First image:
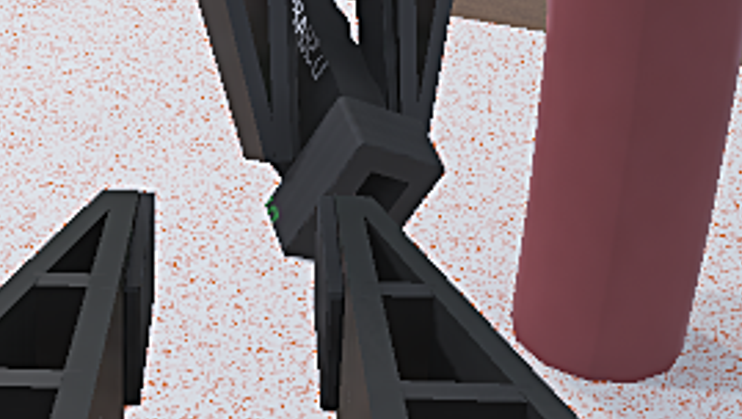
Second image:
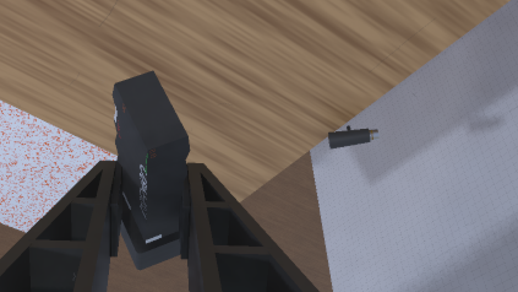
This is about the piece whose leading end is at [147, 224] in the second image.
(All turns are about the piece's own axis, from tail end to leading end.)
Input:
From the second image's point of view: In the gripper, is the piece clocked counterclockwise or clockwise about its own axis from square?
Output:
Counterclockwise

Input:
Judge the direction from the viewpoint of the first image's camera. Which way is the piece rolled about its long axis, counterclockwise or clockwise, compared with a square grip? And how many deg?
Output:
Clockwise, 24.5°

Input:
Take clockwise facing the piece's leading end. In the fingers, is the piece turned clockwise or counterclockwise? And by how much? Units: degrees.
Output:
Clockwise, 24.5°
